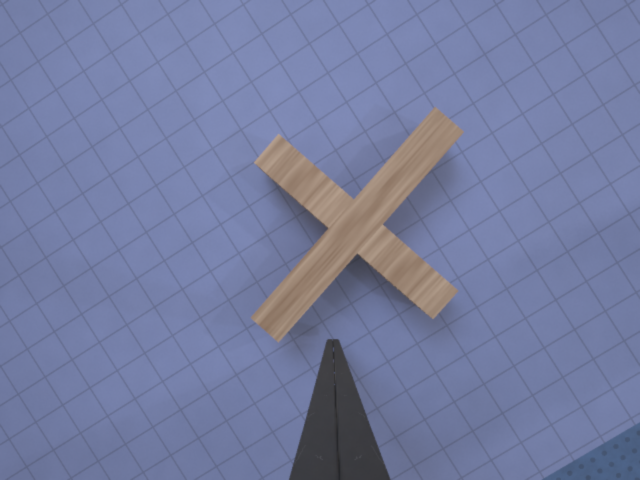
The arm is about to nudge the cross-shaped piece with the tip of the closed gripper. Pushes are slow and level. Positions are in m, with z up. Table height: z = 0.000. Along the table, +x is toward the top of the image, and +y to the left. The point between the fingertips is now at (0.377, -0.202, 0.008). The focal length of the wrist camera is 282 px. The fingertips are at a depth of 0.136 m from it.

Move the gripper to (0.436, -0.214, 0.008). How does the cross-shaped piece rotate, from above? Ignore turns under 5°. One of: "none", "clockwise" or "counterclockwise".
none

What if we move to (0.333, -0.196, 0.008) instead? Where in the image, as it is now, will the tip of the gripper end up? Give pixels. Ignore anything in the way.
(320, 434)
